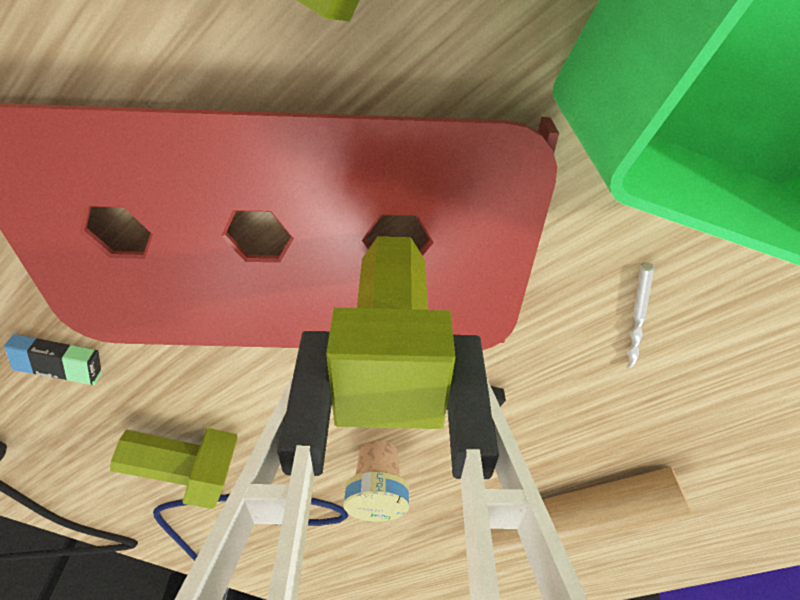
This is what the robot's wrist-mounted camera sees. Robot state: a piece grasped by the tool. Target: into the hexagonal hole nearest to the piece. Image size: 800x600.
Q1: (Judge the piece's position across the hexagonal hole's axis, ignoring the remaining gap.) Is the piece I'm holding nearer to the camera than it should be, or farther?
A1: It's farther than it should be.
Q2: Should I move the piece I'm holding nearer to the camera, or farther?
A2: I should move it nearer.
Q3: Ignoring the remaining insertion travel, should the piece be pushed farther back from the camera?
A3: No.
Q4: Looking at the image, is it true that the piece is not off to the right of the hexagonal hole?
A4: Yes
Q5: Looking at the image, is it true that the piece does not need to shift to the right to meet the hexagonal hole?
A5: No
